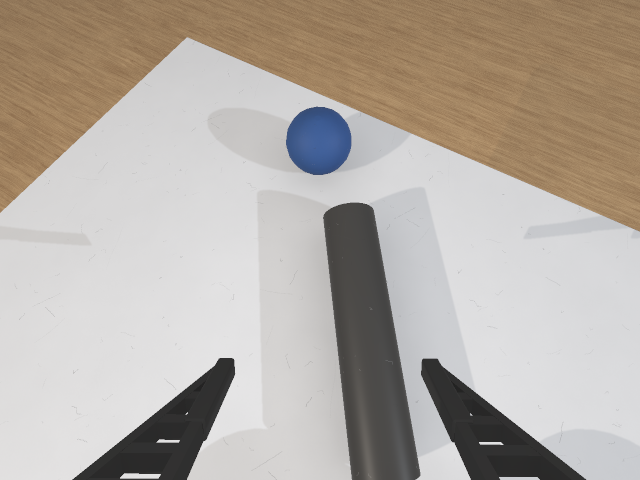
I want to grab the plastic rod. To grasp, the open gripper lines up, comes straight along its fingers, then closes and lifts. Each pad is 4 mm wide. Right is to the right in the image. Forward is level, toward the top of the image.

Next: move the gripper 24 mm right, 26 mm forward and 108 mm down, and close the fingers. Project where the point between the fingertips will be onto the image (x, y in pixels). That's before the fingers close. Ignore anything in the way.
(362, 332)

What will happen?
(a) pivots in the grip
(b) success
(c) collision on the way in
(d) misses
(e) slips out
b

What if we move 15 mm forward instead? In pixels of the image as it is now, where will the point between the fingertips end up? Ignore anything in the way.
(327, 322)
